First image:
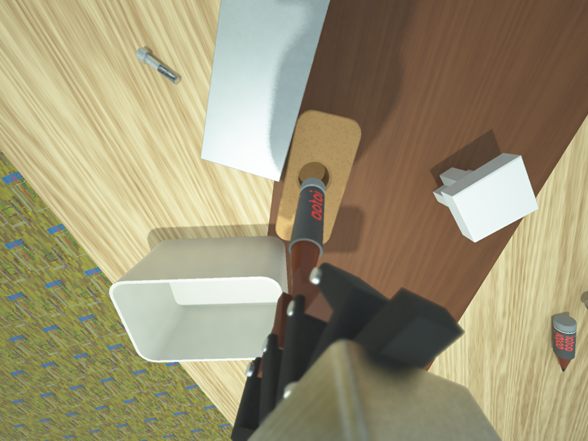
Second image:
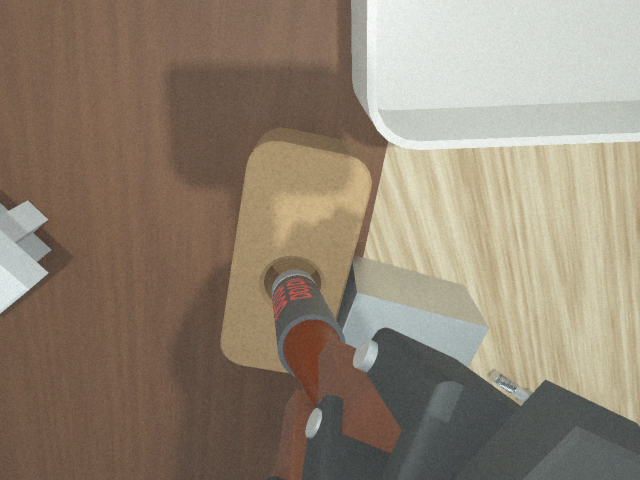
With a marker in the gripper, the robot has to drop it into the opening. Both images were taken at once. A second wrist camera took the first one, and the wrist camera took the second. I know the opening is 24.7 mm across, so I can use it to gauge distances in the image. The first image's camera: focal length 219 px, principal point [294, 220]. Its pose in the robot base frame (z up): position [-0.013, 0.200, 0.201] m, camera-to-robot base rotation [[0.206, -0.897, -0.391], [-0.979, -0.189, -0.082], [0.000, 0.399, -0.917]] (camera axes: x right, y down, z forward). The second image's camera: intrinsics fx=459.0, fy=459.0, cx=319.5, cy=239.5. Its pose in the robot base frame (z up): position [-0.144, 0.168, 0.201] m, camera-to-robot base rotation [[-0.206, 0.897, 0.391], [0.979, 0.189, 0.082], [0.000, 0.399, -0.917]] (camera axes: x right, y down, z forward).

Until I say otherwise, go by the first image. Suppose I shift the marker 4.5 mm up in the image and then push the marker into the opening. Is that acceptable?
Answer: Not yet. Swing the marker's tail end 7.5 degrees right and 16.2 degrees up in the image, pivoting on its leading end. Then make that move, and push it straight in.
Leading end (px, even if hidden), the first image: [313, 187]
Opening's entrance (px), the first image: [313, 178]
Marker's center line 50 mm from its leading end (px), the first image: [307, 233]
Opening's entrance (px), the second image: [292, 286]
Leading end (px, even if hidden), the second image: [294, 291]
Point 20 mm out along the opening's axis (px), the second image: [289, 311]
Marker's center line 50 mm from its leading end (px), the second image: [307, 331]
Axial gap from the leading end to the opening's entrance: 12.2 mm
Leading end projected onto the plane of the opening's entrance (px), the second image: [295, 276]
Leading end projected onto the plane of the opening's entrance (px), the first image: [311, 183]

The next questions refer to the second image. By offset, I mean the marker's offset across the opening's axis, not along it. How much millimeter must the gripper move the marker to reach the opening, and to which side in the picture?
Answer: 1.0 mm to the left

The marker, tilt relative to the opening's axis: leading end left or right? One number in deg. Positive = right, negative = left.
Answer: -5.5
